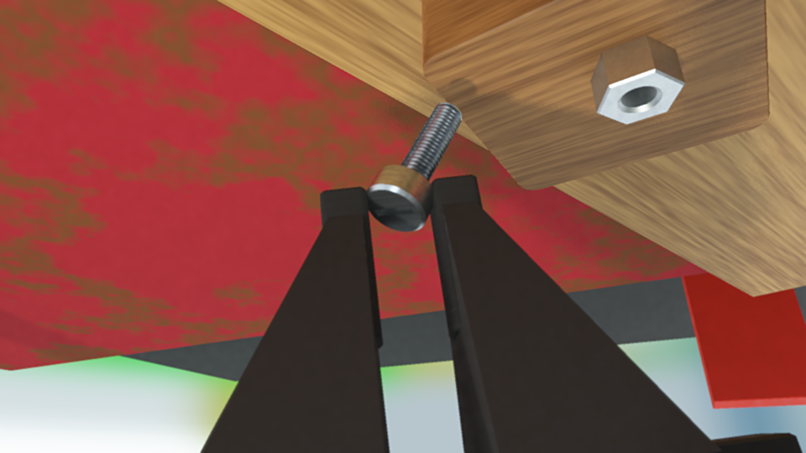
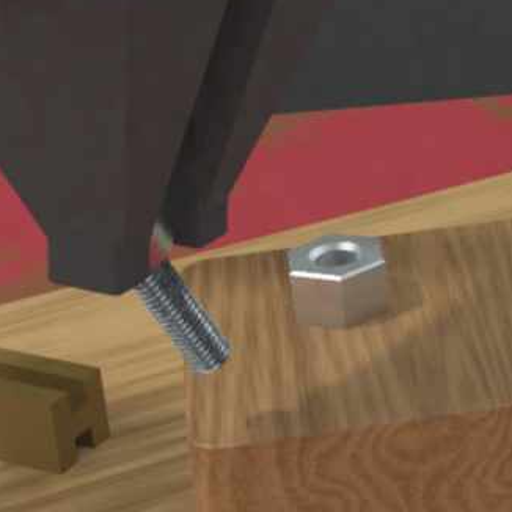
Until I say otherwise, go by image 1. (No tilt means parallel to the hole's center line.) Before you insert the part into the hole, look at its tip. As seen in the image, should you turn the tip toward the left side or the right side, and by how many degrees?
The left side, 18 degrees

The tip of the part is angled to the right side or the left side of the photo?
It is angled to the right side.

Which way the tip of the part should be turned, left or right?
It should be turned to the left.

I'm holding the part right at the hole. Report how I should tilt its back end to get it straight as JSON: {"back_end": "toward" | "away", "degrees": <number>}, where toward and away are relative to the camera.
{"back_end": "away", "degrees": 19}

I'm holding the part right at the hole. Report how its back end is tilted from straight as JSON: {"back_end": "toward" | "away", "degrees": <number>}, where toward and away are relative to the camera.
{"back_end": "toward", "degrees": 19}

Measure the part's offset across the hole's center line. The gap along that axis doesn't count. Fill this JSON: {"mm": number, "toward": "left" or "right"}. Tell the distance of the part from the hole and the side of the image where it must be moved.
{"mm": 35.9, "toward": "right"}

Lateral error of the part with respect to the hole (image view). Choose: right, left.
Left
